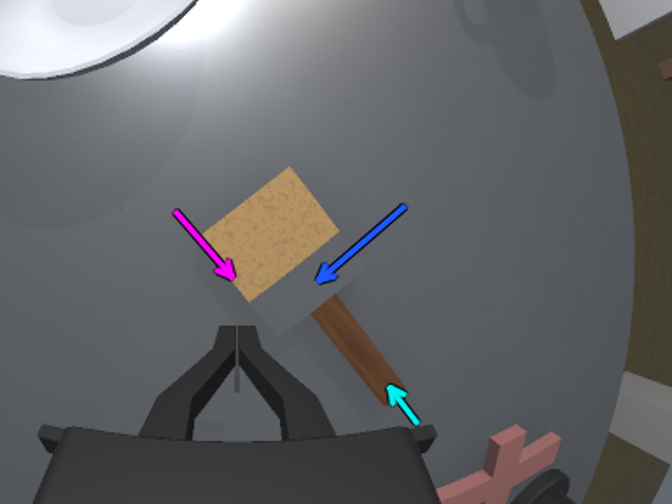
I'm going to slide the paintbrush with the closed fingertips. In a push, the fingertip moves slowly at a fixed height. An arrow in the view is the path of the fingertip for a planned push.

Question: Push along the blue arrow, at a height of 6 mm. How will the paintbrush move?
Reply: It slides along with almost no turn.
